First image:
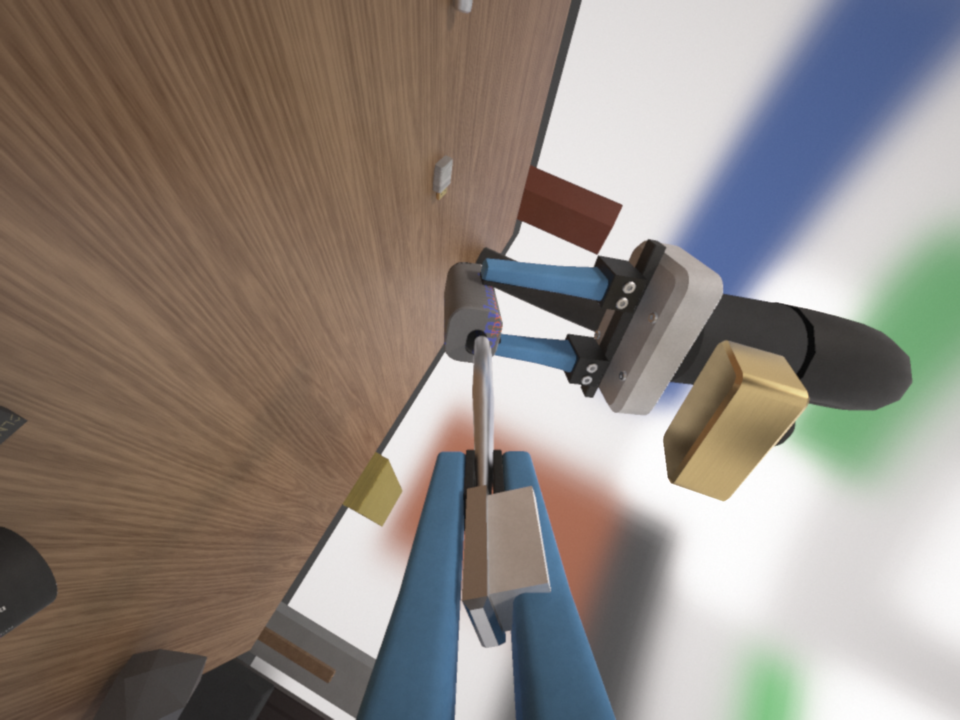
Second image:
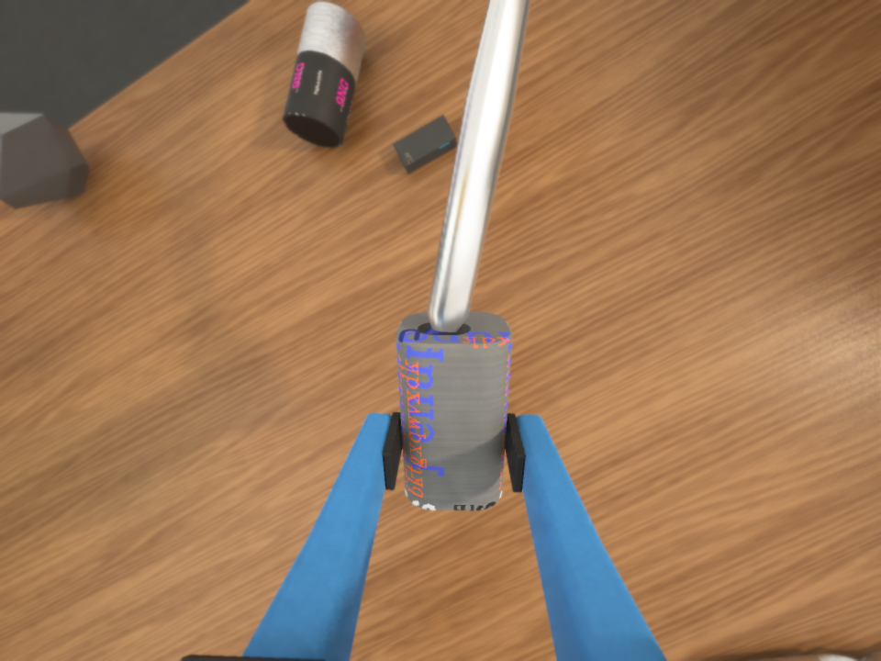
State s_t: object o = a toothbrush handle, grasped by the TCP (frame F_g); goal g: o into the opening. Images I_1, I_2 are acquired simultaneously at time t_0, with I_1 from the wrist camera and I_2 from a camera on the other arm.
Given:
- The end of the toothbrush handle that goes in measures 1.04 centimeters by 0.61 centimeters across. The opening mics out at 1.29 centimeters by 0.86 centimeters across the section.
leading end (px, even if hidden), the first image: (483, 344)
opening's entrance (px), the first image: (475, 342)
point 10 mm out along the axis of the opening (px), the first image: (477, 355)
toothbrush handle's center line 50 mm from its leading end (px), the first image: (483, 401)
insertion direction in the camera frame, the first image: [-0.08, -0.58, 0.81]
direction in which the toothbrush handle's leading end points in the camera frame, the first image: [0.01, -0.39, 0.92]
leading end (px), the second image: (444, 329)
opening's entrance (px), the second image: (444, 328)
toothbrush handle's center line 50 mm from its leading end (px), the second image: (492, 90)
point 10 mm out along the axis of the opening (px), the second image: (443, 288)
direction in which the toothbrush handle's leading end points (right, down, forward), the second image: [-0.19, 0.95, 0.25]
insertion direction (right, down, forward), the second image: [0.01, 0.93, 0.37]
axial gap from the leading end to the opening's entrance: 1 mm
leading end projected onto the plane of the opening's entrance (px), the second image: (444, 333)
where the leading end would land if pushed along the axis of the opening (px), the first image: (482, 343)
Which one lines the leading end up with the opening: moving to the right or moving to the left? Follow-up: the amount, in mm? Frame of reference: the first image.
left, 3 mm
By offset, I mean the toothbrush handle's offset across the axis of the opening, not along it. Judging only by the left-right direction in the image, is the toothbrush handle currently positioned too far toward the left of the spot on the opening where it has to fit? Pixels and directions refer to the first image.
No
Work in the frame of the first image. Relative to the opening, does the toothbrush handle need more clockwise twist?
Yes.
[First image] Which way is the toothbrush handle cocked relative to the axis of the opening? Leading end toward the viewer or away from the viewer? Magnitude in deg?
away, 13°
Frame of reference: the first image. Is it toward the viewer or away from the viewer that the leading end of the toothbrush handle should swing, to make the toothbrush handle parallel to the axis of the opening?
toward
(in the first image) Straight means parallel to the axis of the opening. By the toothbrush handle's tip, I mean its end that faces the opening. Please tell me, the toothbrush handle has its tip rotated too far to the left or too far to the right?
Too far to the right.
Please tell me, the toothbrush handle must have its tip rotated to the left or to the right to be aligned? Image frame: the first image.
To the left.
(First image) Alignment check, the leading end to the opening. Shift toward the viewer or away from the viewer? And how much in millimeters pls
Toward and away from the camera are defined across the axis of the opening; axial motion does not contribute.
toward, 1 mm
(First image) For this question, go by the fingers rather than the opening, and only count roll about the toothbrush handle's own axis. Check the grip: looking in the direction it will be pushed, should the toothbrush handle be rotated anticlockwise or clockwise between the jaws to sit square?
It should be rotated clockwise between the jaws.
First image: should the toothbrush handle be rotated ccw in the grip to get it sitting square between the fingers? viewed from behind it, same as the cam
no
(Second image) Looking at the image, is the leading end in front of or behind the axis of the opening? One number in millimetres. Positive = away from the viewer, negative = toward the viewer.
-3
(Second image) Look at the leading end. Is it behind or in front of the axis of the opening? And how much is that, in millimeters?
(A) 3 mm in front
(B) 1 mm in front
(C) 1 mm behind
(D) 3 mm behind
A
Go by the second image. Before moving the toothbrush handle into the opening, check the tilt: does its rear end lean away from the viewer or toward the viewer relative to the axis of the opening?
away
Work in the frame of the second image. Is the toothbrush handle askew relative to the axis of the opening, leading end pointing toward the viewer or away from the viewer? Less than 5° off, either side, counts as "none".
toward
